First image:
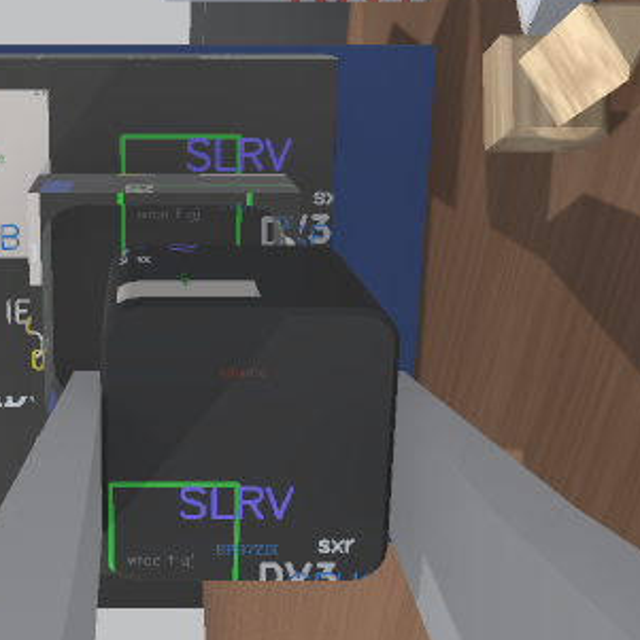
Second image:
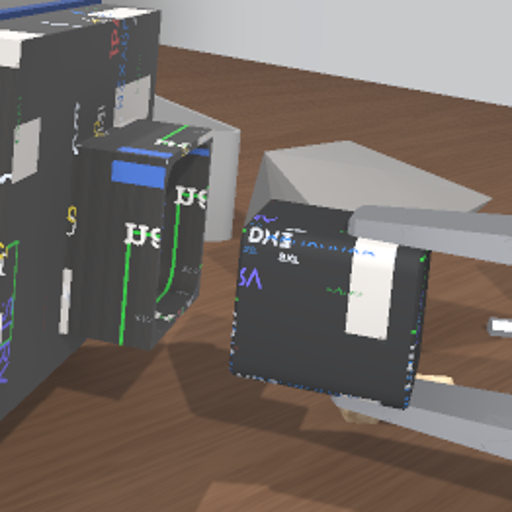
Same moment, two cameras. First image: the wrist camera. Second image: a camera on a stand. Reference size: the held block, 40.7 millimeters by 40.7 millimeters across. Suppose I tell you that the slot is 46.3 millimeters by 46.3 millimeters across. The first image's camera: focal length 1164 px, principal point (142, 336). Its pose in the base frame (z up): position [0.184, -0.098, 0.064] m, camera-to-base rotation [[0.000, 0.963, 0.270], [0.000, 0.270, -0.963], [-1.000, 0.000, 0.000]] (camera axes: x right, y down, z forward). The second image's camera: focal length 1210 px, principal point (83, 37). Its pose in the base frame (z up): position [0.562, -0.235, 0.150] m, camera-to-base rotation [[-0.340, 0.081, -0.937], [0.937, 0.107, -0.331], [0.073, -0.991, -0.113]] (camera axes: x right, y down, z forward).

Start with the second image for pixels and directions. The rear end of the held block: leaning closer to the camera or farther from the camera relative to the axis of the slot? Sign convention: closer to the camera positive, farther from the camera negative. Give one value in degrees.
0
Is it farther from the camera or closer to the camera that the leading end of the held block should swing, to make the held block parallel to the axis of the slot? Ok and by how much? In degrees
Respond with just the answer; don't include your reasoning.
0 degrees
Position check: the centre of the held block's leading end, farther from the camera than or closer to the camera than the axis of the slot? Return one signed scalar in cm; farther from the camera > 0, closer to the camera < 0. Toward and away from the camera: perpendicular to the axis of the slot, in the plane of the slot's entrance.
0.23
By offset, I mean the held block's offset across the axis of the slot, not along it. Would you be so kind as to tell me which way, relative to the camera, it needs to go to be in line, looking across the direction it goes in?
Toward the camera
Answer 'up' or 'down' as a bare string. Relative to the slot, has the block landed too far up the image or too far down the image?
down
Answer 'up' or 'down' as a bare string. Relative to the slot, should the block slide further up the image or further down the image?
up
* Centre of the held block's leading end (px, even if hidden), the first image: (225, 357)
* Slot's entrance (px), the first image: (163, 324)
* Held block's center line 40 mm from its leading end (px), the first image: (244, 437)
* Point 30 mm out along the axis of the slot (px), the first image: (166, 370)
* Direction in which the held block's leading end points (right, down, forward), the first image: [0.00, -0.27, 0.96]
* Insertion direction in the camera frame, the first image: [0.00, -0.27, 0.96]
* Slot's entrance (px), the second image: (183, 233)
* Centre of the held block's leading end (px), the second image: (250, 283)
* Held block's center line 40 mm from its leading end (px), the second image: (400, 309)
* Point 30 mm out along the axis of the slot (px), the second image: (291, 250)
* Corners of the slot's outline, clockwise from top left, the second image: (167, 166), (211, 138), (197, 290), (153, 339)
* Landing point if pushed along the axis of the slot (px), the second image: (180, 270)
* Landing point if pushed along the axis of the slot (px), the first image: (218, 327)
